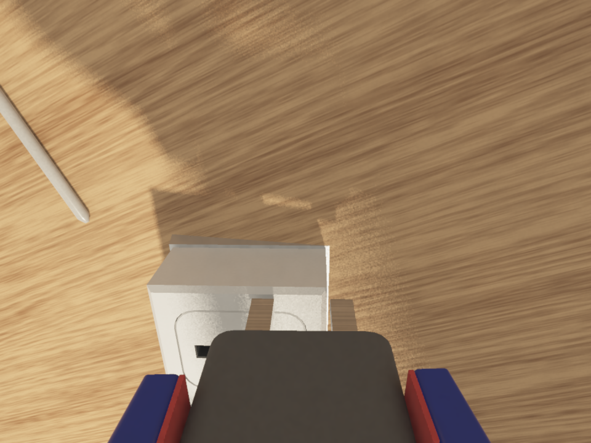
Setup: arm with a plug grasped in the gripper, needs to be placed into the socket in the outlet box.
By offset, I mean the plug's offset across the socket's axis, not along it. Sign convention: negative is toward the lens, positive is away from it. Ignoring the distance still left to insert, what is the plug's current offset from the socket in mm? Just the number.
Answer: -23.1
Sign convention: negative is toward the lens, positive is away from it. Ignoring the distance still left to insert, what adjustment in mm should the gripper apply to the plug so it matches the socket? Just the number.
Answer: 23.1
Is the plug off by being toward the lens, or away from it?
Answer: Toward the lens, 23.1 mm.
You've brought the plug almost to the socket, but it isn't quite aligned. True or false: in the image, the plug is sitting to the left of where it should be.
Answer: False
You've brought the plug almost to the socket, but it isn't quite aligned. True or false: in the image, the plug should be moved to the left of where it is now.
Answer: True
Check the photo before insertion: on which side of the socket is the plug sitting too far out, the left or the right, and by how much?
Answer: The right, 15.2 mm
